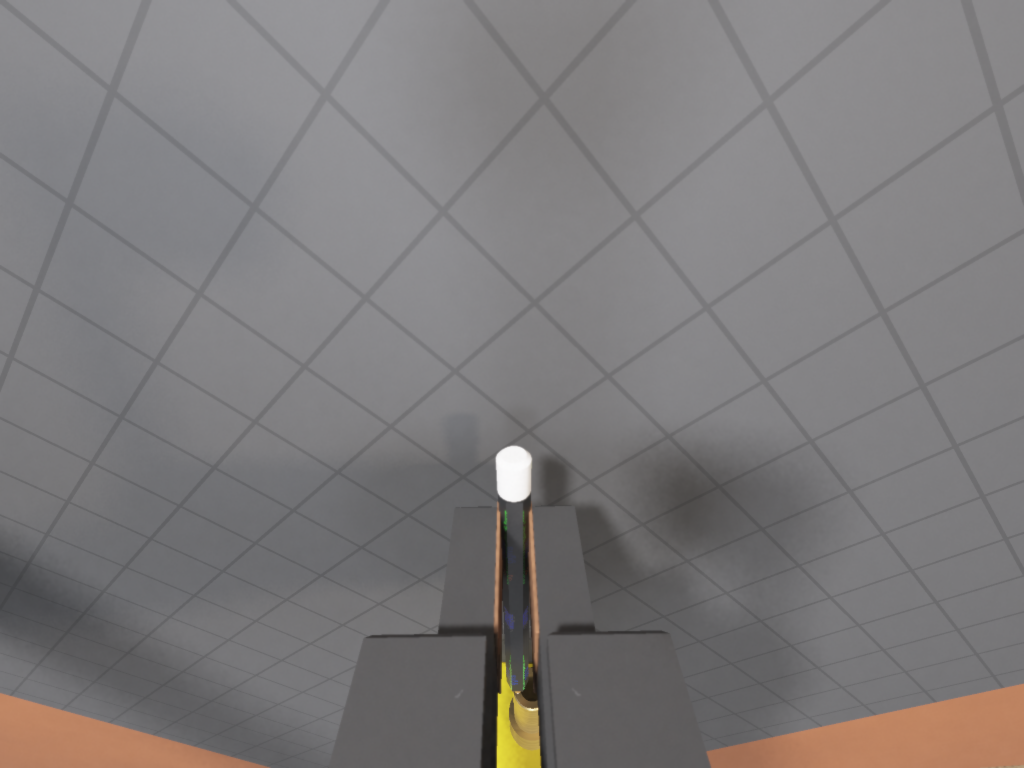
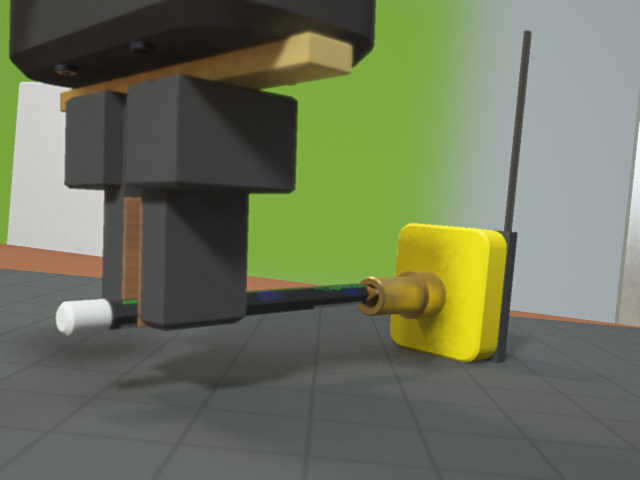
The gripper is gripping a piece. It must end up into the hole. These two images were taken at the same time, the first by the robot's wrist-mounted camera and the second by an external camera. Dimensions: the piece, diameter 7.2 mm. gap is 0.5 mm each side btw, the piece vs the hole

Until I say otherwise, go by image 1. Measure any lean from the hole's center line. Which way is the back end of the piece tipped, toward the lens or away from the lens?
Away from the lens

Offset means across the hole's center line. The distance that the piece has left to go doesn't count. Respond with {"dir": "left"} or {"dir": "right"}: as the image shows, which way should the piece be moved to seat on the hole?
{"dir": "right"}

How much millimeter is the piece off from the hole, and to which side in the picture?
5 mm to the left

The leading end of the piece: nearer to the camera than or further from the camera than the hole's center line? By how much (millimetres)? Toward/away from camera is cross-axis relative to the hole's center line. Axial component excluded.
2 mm nearer

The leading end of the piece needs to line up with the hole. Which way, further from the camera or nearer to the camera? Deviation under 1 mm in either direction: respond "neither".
Further
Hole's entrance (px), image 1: (531, 687)
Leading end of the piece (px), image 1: (517, 692)
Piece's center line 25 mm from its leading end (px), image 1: (517, 655)
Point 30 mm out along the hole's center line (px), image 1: (532, 647)
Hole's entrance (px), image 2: (369, 296)
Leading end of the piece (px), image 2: (378, 292)
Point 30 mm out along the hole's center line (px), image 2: (305, 298)
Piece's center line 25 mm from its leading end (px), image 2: (325, 296)
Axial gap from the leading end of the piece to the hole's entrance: 2 mm
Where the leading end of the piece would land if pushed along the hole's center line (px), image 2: (381, 291)
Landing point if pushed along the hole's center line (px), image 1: (517, 694)

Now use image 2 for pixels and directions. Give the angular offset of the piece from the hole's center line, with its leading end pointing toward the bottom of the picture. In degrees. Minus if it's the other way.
-2
